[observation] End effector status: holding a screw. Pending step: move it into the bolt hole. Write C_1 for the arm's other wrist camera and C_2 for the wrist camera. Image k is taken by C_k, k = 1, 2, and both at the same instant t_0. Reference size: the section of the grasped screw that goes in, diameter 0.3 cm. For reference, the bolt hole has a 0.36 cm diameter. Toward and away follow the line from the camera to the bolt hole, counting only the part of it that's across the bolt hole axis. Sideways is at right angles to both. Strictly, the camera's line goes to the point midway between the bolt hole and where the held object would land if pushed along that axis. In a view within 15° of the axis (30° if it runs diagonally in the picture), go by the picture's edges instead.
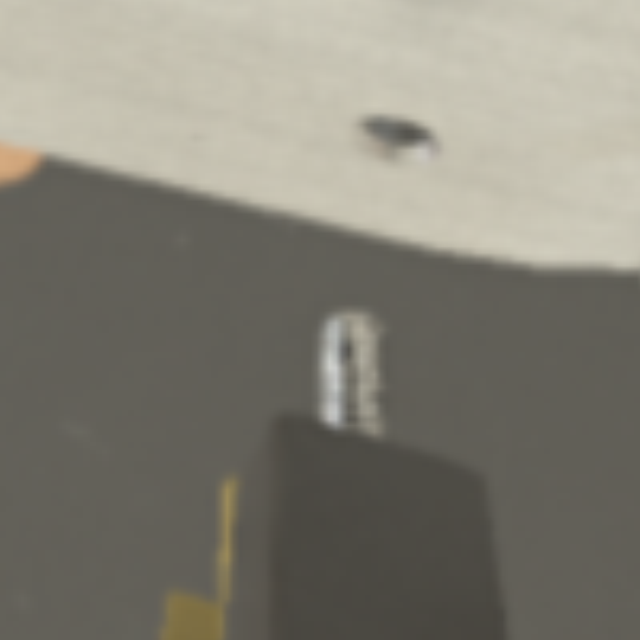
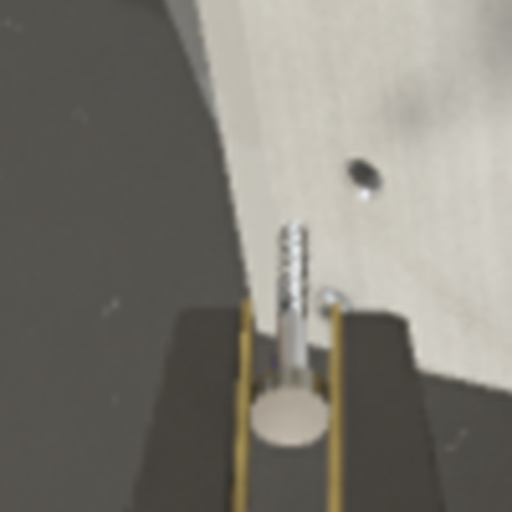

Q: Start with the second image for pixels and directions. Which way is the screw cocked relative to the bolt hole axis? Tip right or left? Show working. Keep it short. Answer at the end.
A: Tip at (294, 232)
20 mm back along its center line: (290, 375)
If it were straight, that would be at (187, 356)
The difference has a component of 90.5 px right
At about 11.26 px/mm, that's 90.5 / 11.26 = 8.0 mm
Its tail end leans asin(8.0 / 20) = 24° that way, so its tip points left
=> Left
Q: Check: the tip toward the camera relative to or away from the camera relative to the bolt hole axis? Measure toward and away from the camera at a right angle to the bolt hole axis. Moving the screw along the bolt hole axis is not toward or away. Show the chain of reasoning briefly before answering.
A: The second image: tip at (294, 232), bolt hole at (362, 179)
The first image: tip at (352, 334), bolt hole at (395, 140)
Let g be the gap along the axis, d the offset away from the second image's camera, and s the offset to the right in the second image
s ≈ -1.7 mm
In the second image it looks 8.1 mm out along the axis: 0.7 g + 0.71 d = 8.1
In the first image it looks -0.2 mm across the axis (right is positive): 0.72 d + 0.7 s = -0.2
Solving: g = 10.2 mm, d = 1.4 mm
=> Away
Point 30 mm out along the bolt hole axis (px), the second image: (209, 360)
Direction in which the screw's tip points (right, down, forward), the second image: [-0.01, -0.64, 0.77]
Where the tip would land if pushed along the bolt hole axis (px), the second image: (342, 175)
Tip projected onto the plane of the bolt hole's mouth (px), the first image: (387, 159)
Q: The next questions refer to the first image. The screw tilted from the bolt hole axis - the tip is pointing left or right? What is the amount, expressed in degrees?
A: Left, 7°
